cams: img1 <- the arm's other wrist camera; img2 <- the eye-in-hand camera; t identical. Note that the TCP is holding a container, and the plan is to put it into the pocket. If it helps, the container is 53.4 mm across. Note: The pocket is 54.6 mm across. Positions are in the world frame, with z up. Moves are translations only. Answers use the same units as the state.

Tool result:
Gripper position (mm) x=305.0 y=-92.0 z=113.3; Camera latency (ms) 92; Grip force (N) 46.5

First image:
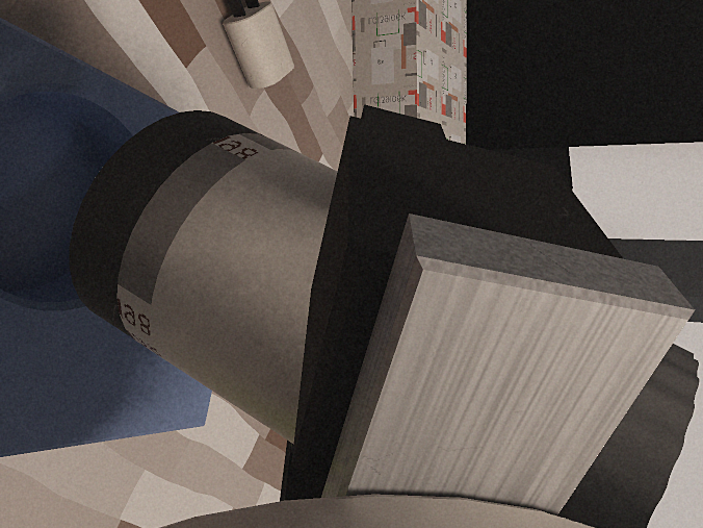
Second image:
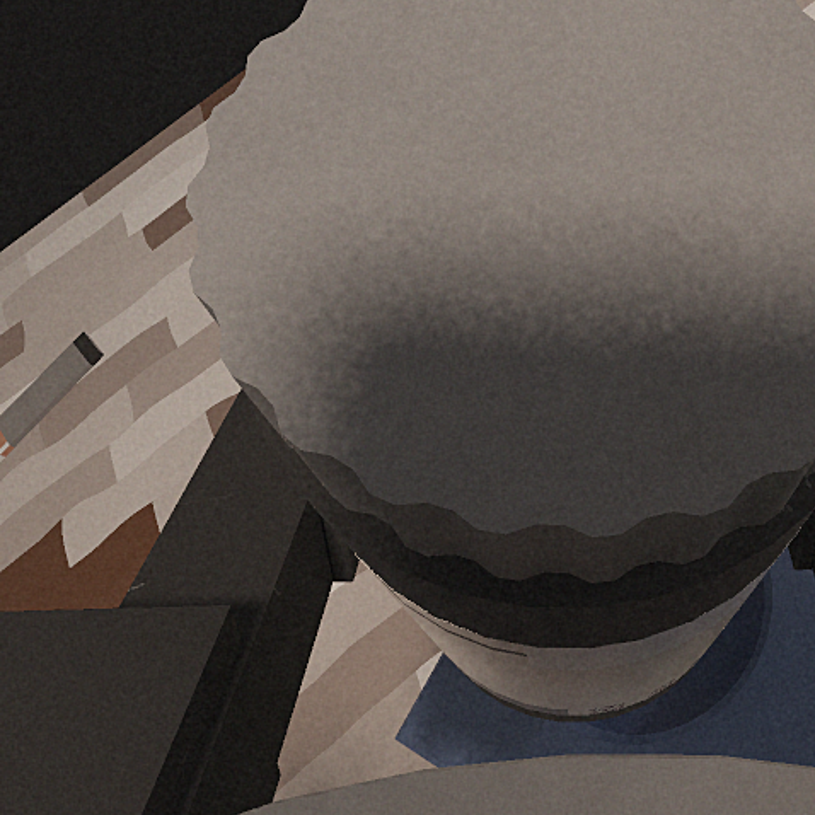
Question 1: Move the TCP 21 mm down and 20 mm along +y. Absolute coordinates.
x=305.0 y=-72.0 z=92.3
